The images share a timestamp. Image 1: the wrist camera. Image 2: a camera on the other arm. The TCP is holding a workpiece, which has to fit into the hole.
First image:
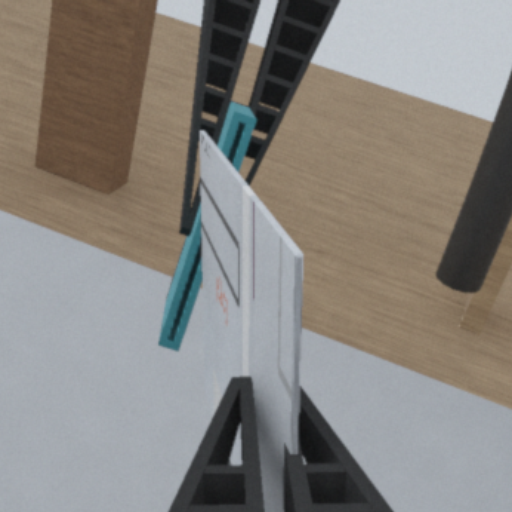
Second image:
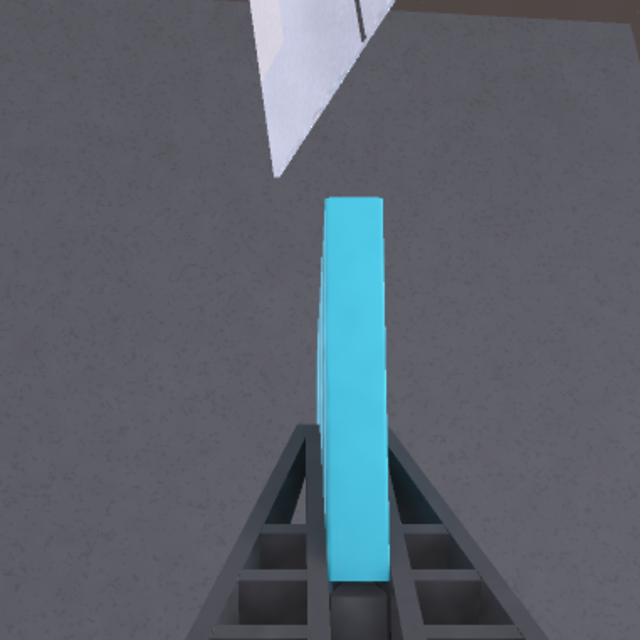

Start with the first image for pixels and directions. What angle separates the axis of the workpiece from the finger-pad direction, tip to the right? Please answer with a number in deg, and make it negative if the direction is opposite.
-7.8
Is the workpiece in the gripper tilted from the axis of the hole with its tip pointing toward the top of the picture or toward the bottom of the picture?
Up
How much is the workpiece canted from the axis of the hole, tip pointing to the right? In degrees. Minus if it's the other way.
-7.0
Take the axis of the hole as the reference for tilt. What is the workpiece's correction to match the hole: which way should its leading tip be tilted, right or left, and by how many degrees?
Right, 7.0 degrees
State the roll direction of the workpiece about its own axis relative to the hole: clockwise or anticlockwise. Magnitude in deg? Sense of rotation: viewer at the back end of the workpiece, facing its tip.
19.3° anticlockwise
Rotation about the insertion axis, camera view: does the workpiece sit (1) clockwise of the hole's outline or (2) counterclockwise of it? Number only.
2
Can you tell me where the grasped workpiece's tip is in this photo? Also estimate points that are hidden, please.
(204, 266)
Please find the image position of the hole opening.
(205, 237)
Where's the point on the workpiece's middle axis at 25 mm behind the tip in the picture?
(220, 307)
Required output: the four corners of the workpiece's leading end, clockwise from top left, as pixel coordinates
(199, 138), (204, 137), (208, 381), (204, 381)
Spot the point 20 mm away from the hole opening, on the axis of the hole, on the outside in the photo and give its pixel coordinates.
(204, 256)
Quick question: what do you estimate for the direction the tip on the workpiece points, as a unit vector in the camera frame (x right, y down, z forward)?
[-0.14, -0.38, 0.91]
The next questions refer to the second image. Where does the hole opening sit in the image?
(341, 298)
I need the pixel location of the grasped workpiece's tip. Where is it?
(340, 81)
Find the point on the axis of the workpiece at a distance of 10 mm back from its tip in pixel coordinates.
(329, 13)
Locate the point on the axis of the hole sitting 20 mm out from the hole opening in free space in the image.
(340, 148)
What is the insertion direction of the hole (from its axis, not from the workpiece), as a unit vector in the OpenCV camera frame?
[0.00, 0.98, -0.22]
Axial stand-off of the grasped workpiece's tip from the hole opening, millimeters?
29.4 mm
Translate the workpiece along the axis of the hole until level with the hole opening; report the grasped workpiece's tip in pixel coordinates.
(342, 297)
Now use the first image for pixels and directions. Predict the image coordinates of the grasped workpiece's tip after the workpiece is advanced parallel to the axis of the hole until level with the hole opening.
(205, 236)
